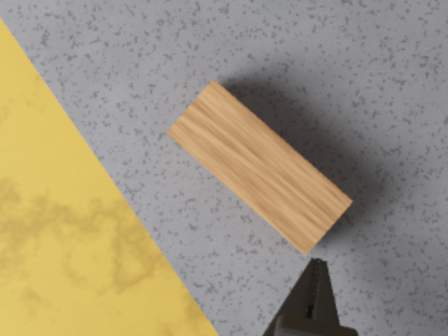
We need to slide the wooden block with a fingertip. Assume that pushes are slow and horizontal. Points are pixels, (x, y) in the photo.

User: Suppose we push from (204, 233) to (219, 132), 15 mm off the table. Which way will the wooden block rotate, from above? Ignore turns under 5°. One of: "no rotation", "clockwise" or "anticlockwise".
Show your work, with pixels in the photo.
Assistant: In the photo, it goes mostly up.
The center of mass is at (260, 166).
The push's line passes left of the center of mass.
Pushing up, left of the center of mass, turns it clockwise.
Answer: clockwise
